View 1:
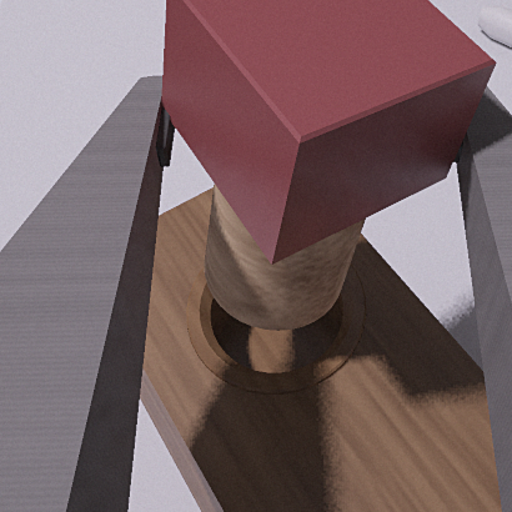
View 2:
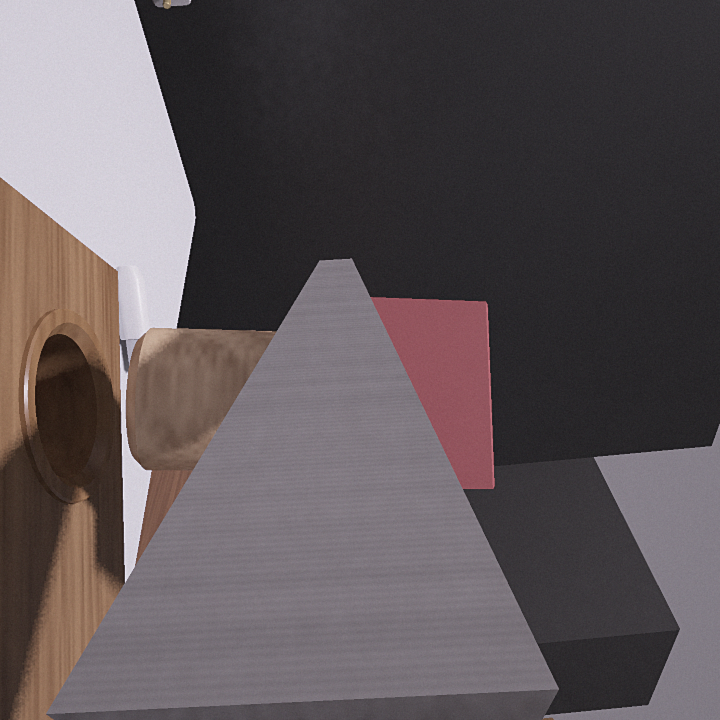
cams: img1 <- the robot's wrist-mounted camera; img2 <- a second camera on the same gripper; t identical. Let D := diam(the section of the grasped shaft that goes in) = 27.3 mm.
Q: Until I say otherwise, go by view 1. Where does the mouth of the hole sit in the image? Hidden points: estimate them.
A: (276, 303)
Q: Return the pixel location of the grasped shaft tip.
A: (273, 271)
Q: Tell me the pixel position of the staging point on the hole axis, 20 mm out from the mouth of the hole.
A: (272, 248)
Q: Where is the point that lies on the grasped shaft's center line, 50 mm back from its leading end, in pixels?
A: (315, 91)
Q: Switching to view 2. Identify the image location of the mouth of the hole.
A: (77, 404)
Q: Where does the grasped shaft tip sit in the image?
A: (139, 398)
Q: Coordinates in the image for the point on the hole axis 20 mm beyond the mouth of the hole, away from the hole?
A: (181, 395)
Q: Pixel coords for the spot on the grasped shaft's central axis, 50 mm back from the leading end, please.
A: (395, 402)
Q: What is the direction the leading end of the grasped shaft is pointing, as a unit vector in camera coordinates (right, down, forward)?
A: [-0.99, -0.02, -0.14]
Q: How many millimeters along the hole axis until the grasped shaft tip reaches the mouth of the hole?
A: 12.1 mm
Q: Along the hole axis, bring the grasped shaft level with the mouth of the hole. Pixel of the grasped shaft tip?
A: (77, 403)
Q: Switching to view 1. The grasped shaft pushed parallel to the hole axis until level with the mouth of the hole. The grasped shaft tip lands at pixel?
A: (275, 303)
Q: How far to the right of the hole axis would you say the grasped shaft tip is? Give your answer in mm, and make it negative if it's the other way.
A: -0.2
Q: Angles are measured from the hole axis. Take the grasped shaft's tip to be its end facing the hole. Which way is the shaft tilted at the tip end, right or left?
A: Left
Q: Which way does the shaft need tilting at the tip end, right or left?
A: Right
